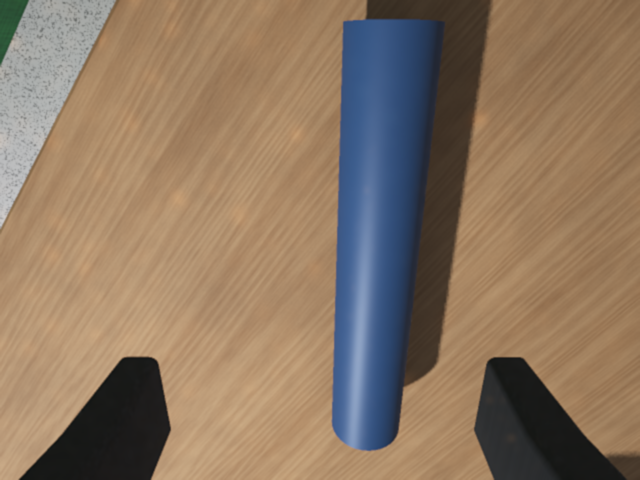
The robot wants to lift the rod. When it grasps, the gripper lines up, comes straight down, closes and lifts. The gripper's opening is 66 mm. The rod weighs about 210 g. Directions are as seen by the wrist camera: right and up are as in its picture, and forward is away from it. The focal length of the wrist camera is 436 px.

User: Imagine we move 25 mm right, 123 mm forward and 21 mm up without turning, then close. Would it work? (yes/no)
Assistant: yes
